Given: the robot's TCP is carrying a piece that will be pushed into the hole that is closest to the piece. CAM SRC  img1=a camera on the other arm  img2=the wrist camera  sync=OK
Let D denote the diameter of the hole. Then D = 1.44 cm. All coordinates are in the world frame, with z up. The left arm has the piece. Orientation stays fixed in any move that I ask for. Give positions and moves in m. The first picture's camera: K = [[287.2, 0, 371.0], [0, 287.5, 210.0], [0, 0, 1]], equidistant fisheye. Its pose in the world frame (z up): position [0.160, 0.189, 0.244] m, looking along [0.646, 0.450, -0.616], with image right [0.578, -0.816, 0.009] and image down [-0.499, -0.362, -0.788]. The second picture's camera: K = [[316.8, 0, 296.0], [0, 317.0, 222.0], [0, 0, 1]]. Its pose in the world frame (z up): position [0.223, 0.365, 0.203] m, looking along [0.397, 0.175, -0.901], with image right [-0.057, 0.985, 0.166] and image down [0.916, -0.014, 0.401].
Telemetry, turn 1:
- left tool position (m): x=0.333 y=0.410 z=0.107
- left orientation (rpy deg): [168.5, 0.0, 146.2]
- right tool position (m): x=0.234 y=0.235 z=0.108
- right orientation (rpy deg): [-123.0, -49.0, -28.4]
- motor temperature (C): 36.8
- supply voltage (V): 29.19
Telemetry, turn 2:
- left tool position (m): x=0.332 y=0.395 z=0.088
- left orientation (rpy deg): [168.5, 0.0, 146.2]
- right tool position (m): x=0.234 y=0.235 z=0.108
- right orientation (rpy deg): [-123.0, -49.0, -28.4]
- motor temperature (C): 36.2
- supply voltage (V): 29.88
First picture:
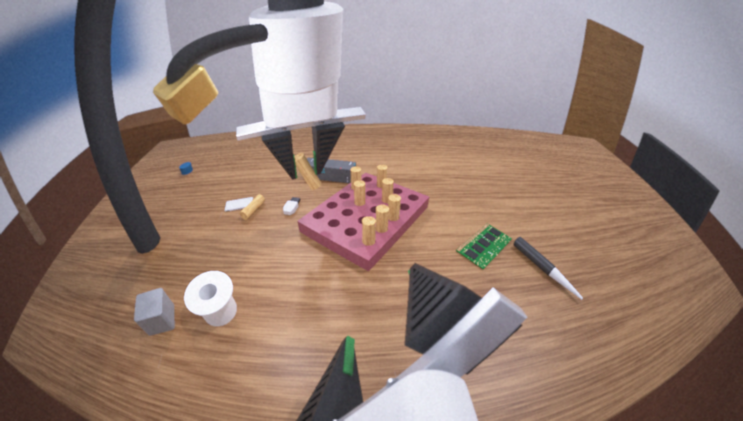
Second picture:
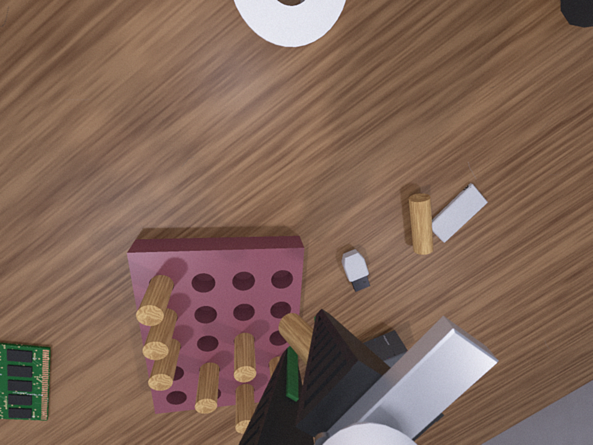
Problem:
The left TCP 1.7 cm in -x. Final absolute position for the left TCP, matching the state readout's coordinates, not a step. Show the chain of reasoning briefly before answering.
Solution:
Now at x=0.332 y=0.395 z=0.088
Move by x=-0.017 y=0.000 z=0.000
x: 0.332 - 0.017 = 0.315
y: 0.395 + 0.000 = 0.395
z: 0.088 + 0.000 = 0.088
Answer: x=0.315 y=0.395 z=0.088
